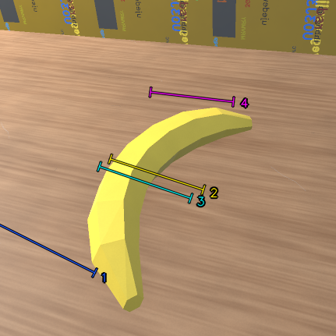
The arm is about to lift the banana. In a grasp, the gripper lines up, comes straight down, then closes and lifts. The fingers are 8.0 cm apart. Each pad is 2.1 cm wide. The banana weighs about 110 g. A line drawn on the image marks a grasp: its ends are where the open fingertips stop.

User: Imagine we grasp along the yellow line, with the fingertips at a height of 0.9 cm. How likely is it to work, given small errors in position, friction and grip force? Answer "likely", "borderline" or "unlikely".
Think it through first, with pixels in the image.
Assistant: Open fingertips: (110, 159) and (203, 189)
Way in: clear.
The fingers overlap it by 1.9 cm from their tips.
Width at the pads: 3.5 cm
Once gripped, the pads press on it about 5° from head-on.
Weight: about 110 g
Center of mass: (155, 168), 1.2 cm horizontally from the middle of where it's gripped
The pads can hold that.
Answer: likely
